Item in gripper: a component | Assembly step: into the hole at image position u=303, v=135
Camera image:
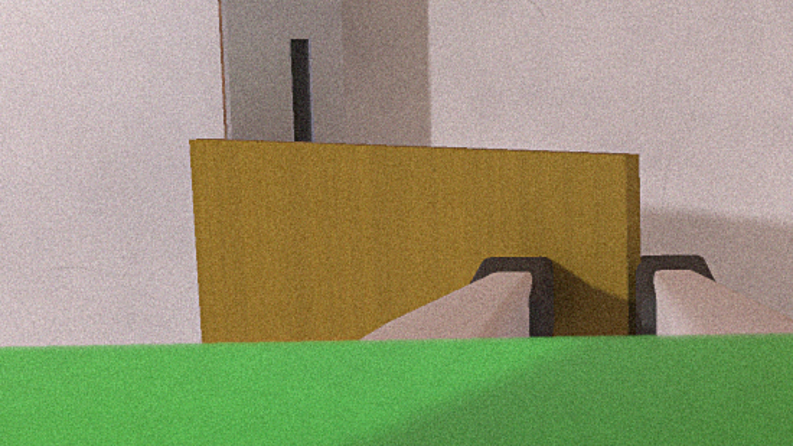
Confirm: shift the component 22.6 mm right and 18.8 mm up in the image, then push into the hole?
No. Swing the component's tail end 34.7° left, pivoting on its leading end. Then make that move, and slide it straight in.
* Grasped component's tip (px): x=204, y=257
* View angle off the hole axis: 5.7°

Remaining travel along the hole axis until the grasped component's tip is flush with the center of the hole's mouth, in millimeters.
Can't tell exactly when looking along the axis: probably 29 to 59 mm. A side view would settle it.
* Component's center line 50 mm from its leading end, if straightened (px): x=207, y=309
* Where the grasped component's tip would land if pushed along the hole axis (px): x=202, y=221
